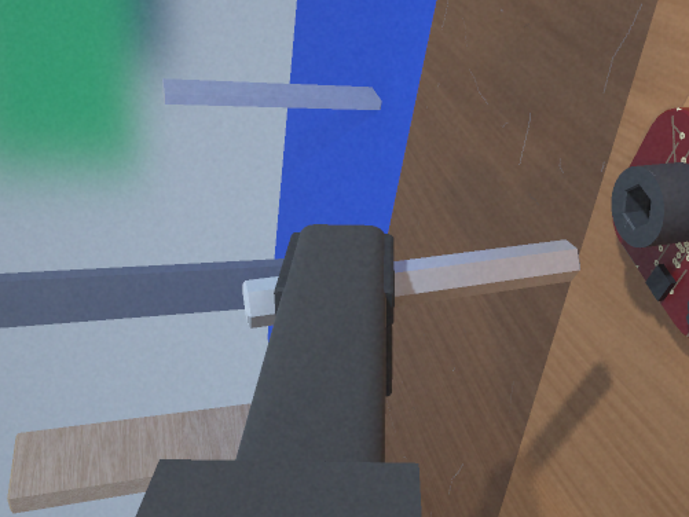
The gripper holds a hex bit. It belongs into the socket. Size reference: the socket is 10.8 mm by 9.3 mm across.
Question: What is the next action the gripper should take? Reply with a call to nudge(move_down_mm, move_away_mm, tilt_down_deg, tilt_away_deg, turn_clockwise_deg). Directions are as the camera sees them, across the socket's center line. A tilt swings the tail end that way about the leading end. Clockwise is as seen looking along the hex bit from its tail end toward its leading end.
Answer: nudge(-10.7, -0.4, 0, 0, 22)
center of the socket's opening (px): [636, 207]
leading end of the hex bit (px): [570, 260]
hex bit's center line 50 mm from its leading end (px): [368, 287]
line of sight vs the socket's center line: 53 deg
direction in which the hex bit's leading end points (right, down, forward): [0.95, -0.12, 0.27]
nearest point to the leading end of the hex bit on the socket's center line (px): [566, 215]
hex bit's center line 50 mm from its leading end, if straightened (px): [368, 286]
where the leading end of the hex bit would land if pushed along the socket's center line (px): [640, 250]
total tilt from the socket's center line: 0 deg
